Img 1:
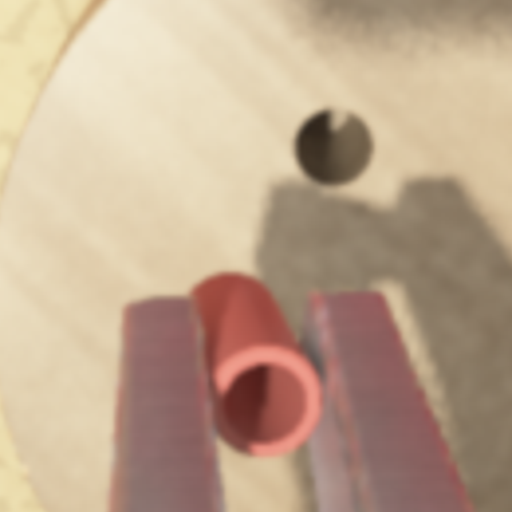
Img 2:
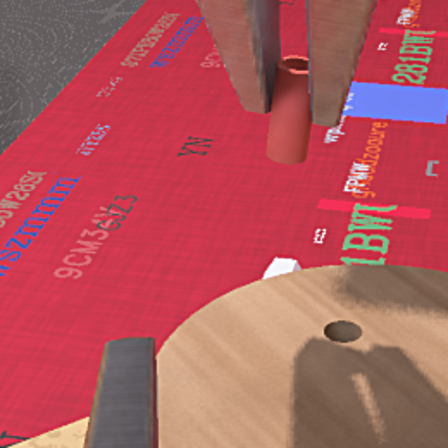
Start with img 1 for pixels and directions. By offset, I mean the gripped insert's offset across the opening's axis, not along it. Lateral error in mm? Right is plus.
-11.4 mm
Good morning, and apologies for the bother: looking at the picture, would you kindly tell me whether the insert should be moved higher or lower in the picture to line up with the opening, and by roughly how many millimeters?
Higher, by 5.4 mm
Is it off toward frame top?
No
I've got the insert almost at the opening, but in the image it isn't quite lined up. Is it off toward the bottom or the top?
bottom
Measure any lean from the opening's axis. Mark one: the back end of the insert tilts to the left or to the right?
right
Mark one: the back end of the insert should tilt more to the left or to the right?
left
